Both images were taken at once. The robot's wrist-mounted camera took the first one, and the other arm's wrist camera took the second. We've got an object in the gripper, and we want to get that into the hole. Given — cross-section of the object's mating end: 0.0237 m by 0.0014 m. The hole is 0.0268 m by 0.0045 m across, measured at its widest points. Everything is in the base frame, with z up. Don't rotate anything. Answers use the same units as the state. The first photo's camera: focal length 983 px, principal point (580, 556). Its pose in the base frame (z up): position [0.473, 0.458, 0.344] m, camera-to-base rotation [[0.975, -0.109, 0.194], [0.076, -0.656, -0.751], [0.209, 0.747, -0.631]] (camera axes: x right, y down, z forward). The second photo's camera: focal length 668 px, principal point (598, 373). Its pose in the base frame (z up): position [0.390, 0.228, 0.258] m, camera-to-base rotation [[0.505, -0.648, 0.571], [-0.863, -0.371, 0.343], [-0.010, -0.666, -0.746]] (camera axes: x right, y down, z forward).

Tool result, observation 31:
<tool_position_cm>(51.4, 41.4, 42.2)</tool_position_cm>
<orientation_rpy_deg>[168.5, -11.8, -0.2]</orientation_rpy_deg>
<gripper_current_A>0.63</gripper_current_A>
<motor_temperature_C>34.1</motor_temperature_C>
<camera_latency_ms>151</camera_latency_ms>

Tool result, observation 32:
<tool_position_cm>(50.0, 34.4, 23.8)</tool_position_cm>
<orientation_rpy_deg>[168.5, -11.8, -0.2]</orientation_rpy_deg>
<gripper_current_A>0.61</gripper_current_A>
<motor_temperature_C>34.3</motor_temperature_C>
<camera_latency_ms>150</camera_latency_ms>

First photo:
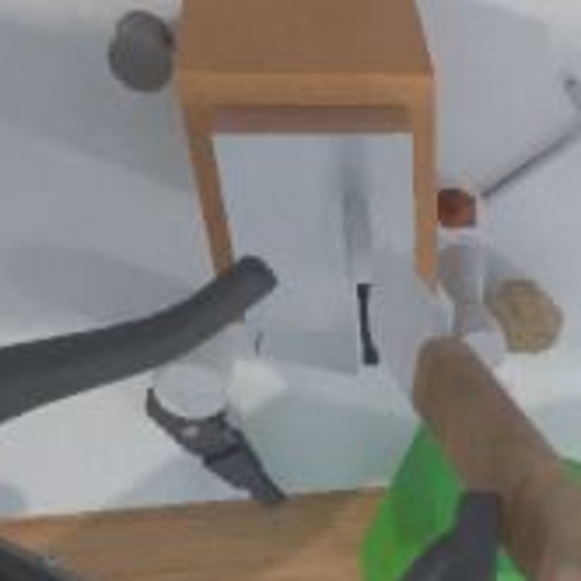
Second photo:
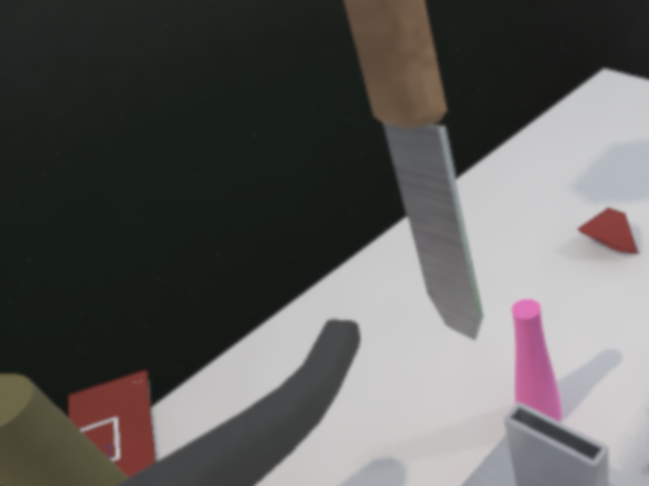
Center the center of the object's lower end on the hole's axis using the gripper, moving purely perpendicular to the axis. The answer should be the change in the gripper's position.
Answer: (-0.2, -2.9, 0.0)
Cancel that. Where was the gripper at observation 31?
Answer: (51.4, 41.4, 42.2)
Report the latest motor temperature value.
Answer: 34.3 C
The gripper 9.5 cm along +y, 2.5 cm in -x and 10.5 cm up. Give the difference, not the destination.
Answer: (-2.5, 9.5, 10.5)
